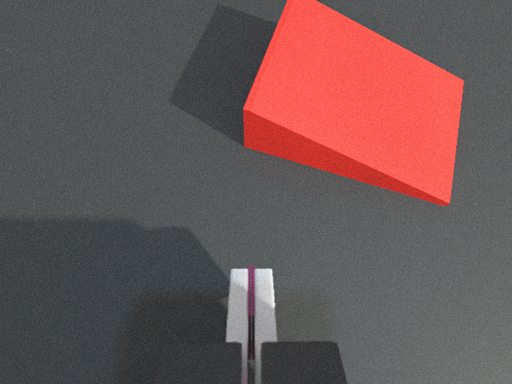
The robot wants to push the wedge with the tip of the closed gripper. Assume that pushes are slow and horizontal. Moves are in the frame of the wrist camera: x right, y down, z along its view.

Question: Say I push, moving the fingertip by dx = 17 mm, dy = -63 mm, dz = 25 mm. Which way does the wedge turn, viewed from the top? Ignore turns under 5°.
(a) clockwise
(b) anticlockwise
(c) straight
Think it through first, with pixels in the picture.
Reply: The push goes from (251, 288) to (301, 85).
In the picture, it goes mostly up.
The center of mass is at (338, 95). Projected to the push's height, it's at (342, 85).
The push's line passes left of the center of mass.
Pushing up, left of the center of mass, turns it clockwise.
Answer: a
